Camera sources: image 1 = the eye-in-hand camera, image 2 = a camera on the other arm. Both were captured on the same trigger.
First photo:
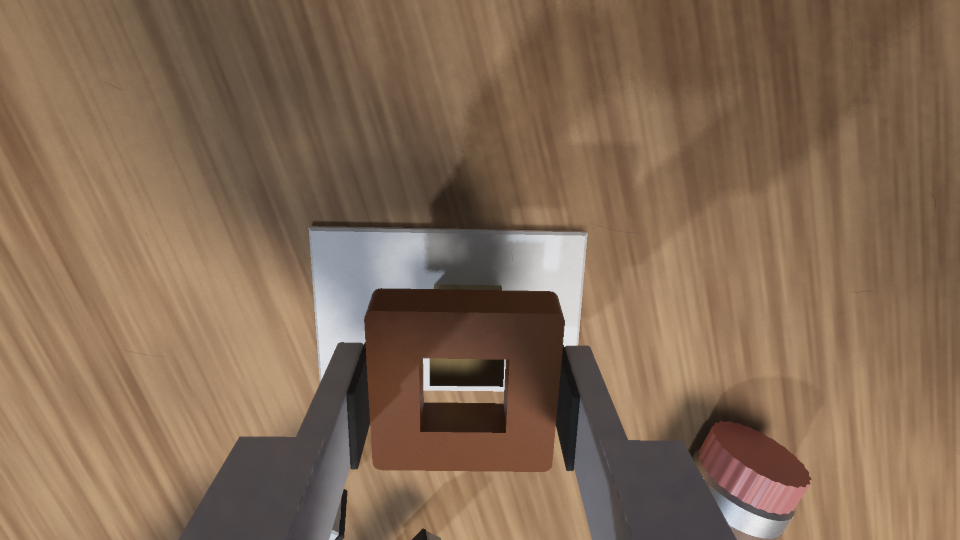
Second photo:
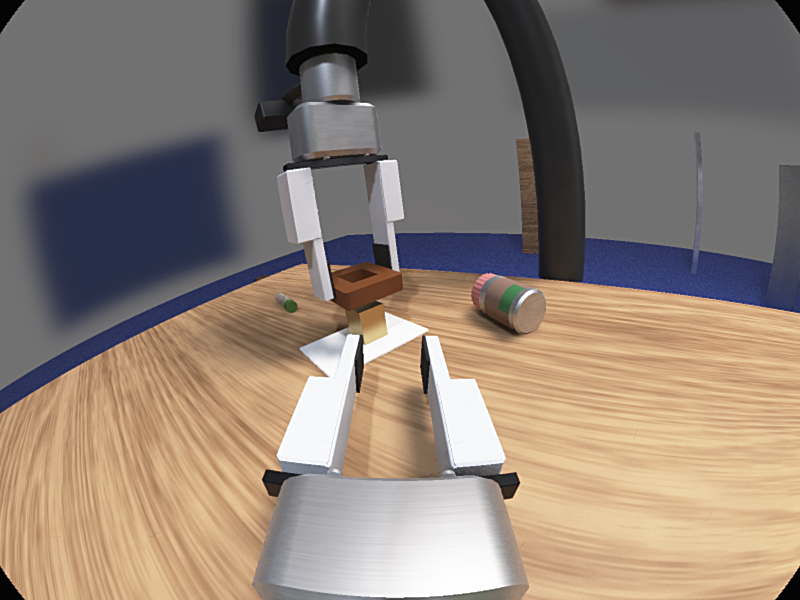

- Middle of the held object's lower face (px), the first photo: [464, 368]
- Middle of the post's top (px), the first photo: [467, 353]
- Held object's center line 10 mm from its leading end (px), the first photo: [463, 388]
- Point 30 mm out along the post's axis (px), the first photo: [466, 404]
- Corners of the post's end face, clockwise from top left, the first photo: [429, 318], [506, 319], [503, 386], [429, 385]
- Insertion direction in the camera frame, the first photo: [-0.02, -0.34, 0.94]
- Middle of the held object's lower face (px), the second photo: [359, 291]
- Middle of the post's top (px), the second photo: [363, 304]
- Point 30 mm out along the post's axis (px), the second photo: [357, 270]
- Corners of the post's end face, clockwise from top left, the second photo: [344, 306], [367, 297], [383, 303], [359, 313]
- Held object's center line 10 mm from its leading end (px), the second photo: [358, 280]
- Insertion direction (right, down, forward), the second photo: [0.12, 0.93, 0.36]
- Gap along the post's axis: 12.2 mm
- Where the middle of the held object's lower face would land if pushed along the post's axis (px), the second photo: [362, 305]
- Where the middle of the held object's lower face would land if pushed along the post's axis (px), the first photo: [464, 350]
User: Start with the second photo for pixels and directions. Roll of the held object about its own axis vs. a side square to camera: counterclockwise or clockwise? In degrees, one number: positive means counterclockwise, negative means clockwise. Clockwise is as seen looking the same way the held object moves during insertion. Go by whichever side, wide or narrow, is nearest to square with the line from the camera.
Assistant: 30
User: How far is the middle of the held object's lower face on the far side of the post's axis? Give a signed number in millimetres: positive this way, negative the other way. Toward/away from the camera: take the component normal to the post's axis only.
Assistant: 0.5
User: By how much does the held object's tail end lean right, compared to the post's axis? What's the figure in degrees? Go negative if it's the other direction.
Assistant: 2
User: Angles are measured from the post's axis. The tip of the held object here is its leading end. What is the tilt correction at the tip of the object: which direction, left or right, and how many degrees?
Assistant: Right, 2°
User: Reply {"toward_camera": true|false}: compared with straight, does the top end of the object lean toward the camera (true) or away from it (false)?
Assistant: {"toward_camera": true}
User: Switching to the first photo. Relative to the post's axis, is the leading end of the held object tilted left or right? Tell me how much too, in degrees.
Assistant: 0 degrees
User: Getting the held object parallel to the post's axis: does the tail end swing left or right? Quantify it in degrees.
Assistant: 0 degrees
